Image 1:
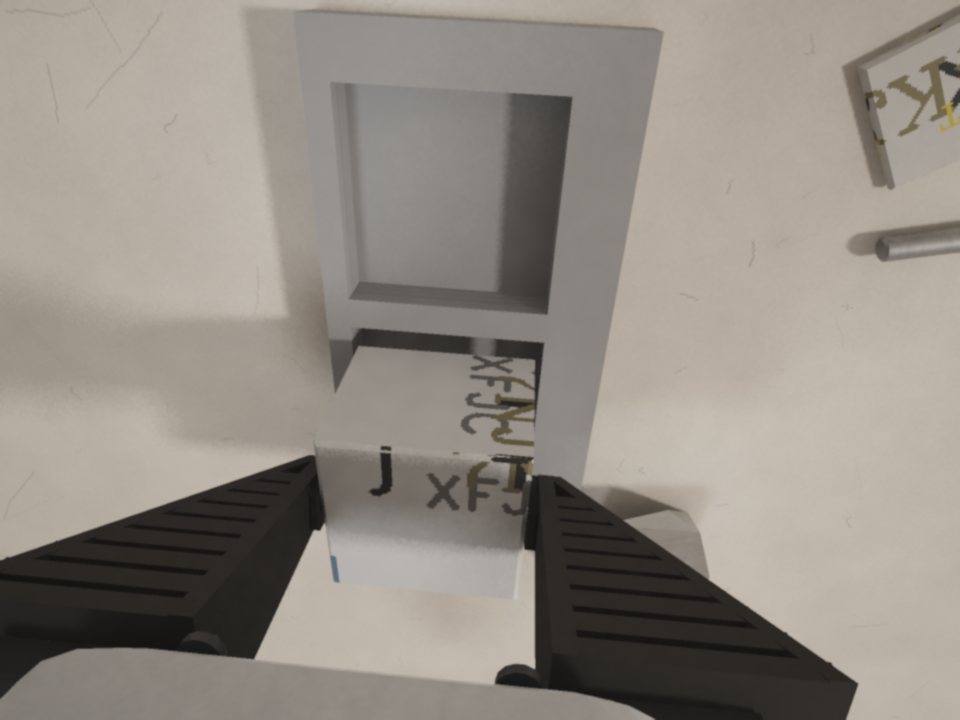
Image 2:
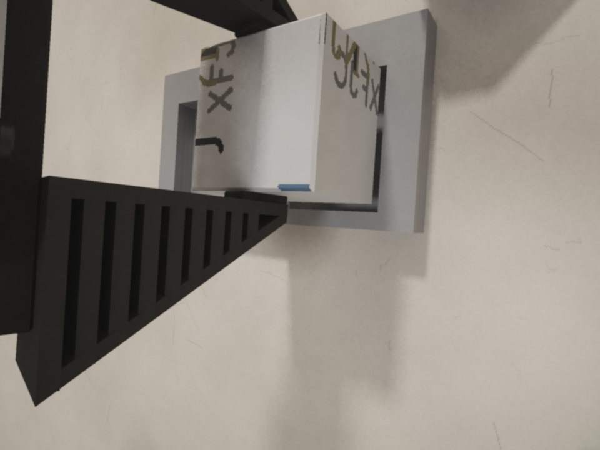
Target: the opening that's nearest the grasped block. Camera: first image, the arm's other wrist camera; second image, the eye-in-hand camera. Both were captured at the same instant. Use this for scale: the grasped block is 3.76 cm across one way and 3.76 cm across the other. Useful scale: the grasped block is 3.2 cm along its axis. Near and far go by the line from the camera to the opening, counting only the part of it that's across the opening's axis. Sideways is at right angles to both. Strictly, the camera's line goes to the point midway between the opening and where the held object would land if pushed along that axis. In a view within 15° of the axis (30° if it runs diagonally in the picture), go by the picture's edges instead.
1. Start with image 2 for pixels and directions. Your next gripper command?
It's lined up and straight, so guide it straight in.
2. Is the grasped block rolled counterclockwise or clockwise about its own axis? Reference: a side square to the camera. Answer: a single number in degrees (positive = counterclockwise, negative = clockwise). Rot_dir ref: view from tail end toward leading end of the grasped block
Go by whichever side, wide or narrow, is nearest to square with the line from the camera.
+23
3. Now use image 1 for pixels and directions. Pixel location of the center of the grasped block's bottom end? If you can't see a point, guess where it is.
(445, 420)
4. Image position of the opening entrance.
(445, 412)
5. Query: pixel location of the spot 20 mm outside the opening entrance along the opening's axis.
(432, 471)
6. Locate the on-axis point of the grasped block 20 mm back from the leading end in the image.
(432, 481)
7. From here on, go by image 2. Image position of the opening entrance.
(319, 143)
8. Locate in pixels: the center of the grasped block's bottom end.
(319, 141)
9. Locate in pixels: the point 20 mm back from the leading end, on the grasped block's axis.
(280, 124)
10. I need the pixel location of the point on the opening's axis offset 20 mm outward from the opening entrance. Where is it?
(280, 127)
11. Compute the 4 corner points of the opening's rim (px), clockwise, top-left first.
(270, 86), (387, 64), (377, 212), (263, 207)
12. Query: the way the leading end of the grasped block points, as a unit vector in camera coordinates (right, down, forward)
[0.55, 0.03, 0.84]
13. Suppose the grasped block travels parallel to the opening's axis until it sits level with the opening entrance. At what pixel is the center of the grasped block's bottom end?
(321, 142)
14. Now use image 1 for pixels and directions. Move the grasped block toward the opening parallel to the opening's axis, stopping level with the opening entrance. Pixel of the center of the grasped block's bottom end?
(446, 416)
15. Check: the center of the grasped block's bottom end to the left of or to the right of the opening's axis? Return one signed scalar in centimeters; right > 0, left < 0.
+0.04
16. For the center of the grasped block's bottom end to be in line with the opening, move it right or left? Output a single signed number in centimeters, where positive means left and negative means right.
+0.04
